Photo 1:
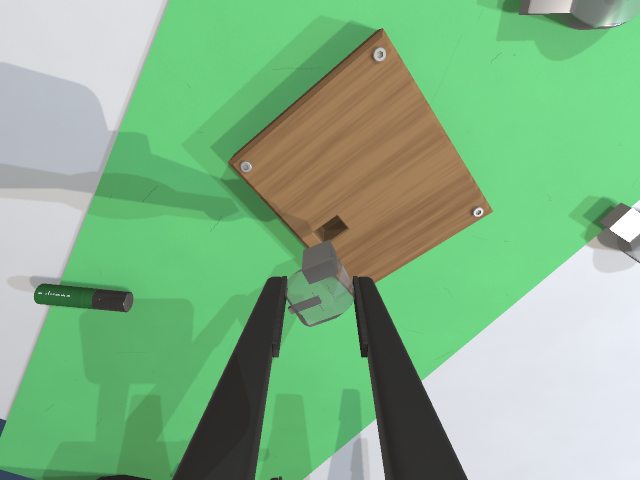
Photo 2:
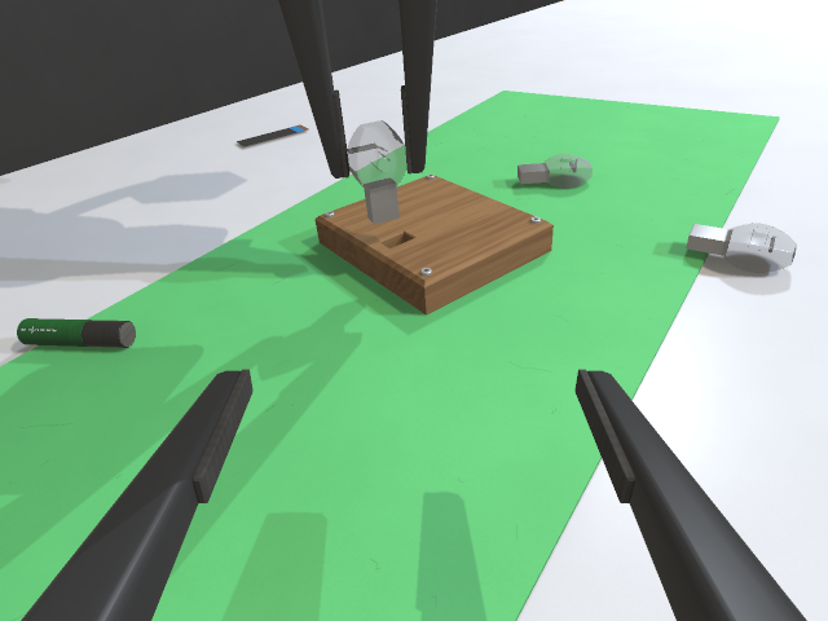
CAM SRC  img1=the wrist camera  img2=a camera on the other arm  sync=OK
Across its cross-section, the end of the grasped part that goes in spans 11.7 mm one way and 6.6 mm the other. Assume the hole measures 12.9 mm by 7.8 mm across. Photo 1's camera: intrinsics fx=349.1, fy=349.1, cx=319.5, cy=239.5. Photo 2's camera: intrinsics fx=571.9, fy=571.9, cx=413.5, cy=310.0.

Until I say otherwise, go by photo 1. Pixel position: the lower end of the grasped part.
(319,250)
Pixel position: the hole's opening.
(330,230)
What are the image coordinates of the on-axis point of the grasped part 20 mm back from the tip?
(319,279)
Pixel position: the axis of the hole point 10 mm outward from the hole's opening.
(330,242)
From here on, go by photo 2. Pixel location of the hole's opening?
(397,239)
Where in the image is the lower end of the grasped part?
(383,218)
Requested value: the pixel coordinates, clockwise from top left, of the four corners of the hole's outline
(379,241), (403,231), (414,237), (390,247)
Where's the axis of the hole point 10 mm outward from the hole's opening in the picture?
(395,218)
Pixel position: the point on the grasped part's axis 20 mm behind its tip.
(378,172)
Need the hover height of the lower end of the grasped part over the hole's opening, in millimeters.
11.8
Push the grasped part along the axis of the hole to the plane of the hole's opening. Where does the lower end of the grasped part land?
(386,243)
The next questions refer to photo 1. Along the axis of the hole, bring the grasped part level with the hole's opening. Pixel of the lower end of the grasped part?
(319,236)
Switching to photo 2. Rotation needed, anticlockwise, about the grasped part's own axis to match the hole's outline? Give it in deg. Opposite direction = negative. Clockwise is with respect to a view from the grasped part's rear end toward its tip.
13.3
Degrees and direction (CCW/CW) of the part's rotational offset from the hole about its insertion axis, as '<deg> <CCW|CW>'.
13.3 CW
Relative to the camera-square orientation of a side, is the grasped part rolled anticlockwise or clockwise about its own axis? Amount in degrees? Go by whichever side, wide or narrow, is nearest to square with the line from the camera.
19.2 deg anticlockwise
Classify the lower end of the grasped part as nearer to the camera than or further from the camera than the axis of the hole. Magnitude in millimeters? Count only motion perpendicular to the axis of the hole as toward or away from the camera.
2.6 mm nearer
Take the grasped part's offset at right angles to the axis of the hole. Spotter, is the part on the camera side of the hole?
Yes
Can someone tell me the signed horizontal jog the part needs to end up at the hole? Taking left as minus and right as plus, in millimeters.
+4.7 mm
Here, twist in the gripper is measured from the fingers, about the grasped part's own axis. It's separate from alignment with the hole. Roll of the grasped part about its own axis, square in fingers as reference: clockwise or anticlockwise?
anticlockwise
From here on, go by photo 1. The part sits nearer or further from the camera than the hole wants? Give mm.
Further, 2.8 mm.
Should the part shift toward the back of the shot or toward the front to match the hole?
Toward the front
